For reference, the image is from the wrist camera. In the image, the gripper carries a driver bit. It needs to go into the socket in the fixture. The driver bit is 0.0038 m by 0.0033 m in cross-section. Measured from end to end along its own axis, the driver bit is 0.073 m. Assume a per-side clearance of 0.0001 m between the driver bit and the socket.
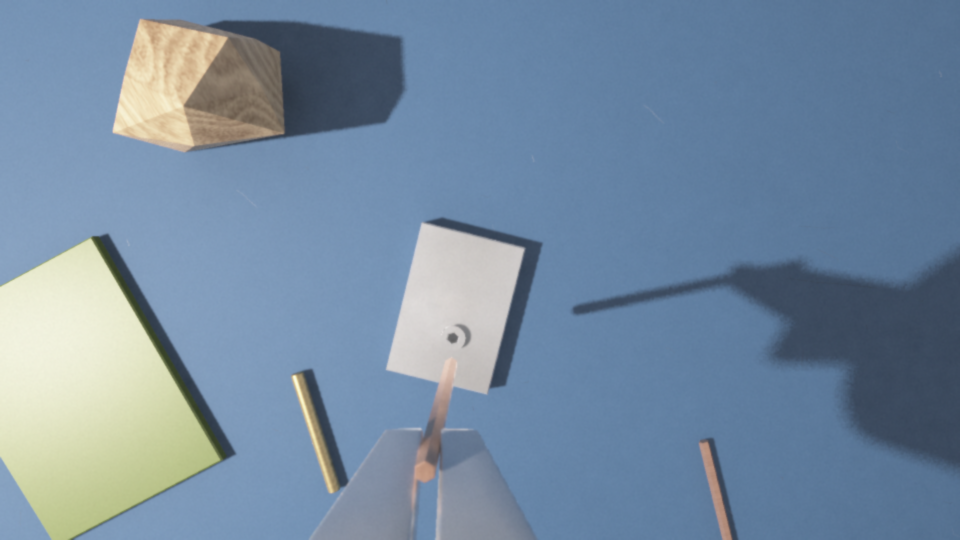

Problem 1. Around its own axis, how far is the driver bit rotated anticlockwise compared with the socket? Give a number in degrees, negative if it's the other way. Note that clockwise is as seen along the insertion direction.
13
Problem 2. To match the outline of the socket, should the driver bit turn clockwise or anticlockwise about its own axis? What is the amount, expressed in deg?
clockwise, 13 deg
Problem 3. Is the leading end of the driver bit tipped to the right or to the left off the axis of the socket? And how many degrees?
right, 1 deg
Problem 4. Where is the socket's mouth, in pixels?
(452, 338)
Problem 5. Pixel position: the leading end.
(451, 363)
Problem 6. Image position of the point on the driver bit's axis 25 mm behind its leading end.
(445, 388)
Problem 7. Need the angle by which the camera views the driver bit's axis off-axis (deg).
15 deg
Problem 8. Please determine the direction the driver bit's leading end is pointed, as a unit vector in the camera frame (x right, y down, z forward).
[0.01, -0.08, 1.00]
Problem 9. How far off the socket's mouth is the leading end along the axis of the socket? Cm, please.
Can't tell exactly from nearly end-on: roughly 3.20 to 5.30 cm. A side view would settle it.
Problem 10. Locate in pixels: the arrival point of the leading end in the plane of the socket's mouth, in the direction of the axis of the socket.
(455, 339)
